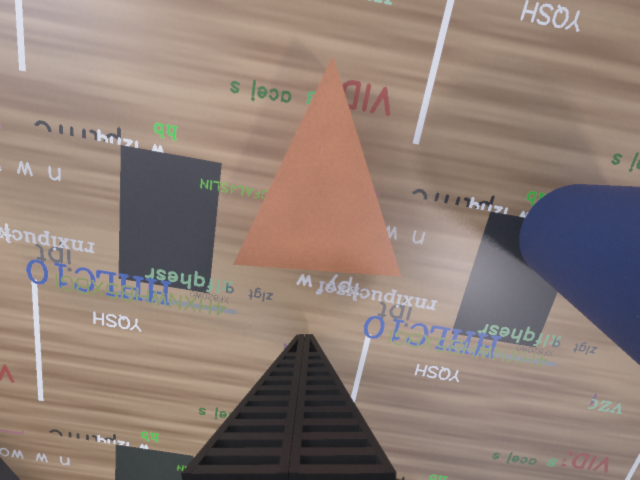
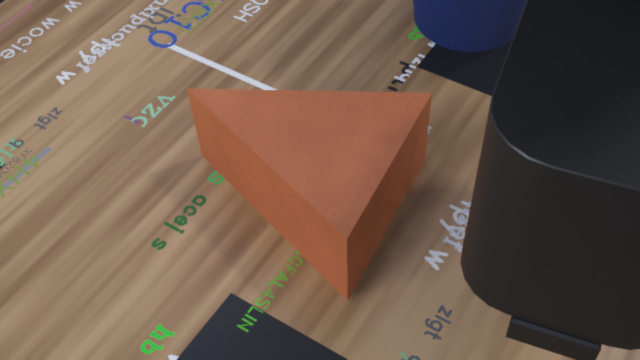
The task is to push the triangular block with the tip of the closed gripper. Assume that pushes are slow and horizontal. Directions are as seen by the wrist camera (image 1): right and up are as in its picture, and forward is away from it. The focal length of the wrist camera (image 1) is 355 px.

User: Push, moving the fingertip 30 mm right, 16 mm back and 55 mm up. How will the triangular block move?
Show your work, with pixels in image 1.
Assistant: The push goes from [305, 347] to [373, 229].
In image 1, it goes mostly up.
The center of mass is at [322, 198].
The push's line passes right of the center of mass.
Pushing up, right of the center of mass, turns it counterclockwise.
Answer: It slides, and turns counterclockwise by about 25° (seen from above).

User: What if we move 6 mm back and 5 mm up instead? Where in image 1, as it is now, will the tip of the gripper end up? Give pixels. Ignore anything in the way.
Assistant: [304, 339]
